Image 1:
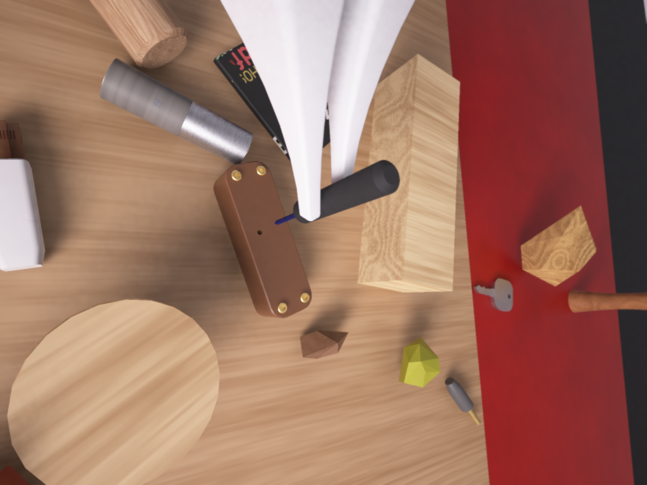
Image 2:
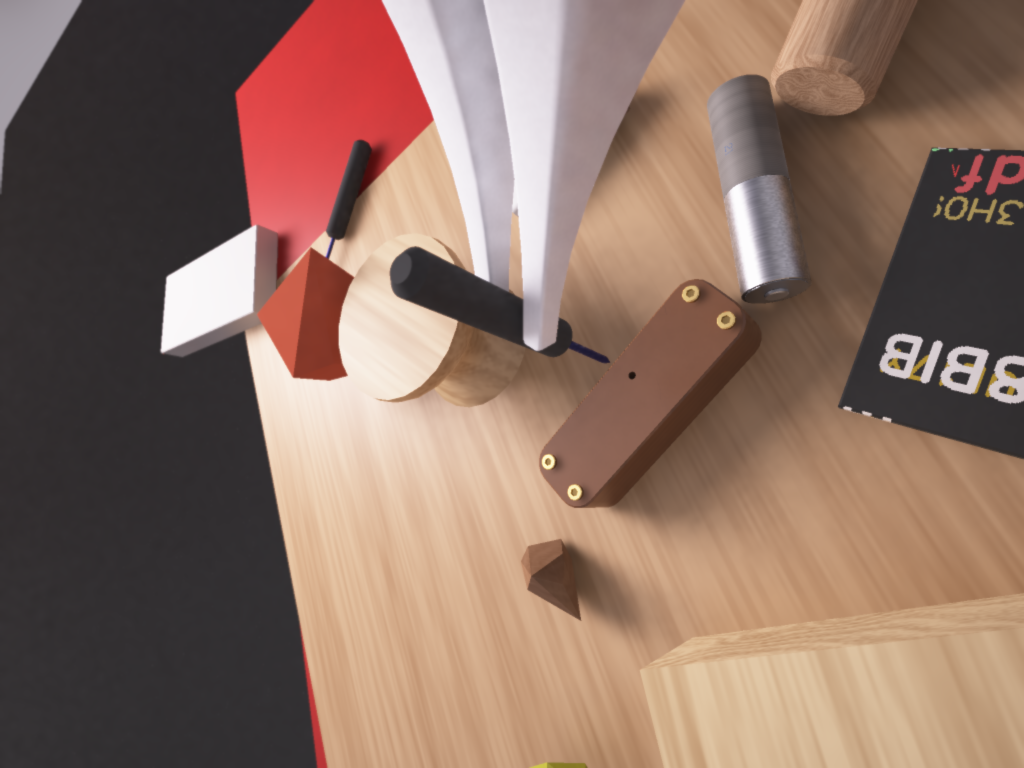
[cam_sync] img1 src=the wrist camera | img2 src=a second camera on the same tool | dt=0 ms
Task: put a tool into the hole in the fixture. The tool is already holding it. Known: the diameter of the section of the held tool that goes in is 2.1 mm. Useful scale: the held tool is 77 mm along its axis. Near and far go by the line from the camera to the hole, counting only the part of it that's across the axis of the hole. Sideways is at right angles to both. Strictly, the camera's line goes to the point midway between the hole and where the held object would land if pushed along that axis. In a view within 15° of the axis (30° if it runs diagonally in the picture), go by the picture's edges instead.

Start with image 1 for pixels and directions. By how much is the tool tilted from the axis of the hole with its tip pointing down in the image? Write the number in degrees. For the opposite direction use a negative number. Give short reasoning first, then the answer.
Tip at (274, 223)
50 mm back along its center line: (336, 198)
If it were straight, that would be at (339, 196)
The difference has a component of 0.4 px down in the image
At about 3.11 px/mm, that's 0.4 / 3.11 = 0.1 mm
Its back end leans asin(0.1 / 50) = 0° that way
Answer: 0
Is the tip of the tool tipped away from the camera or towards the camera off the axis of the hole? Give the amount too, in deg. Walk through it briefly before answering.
If it were straight, the tool would be seen about 27° from end-on
It's seen about 25° from end-on
Its back end leans 27 - 25 = 2° towards the camera, so its tip points away from the camera
Answer: away, 2°
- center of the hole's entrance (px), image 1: (259, 232)
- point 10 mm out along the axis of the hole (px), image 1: (268, 228)
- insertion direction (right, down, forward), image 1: [-0.53, 0.13, 0.84]
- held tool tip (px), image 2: (609, 362)
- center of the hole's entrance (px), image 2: (632, 375)
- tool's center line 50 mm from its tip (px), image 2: (497, 312)
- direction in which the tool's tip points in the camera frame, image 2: [0.59, 0.17, 0.79]
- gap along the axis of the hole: 17.3 mm
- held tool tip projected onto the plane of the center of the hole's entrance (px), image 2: (635, 373)
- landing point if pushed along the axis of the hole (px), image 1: (259, 230)
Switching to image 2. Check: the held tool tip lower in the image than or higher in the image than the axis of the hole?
higher
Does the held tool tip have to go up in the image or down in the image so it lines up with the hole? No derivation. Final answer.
down
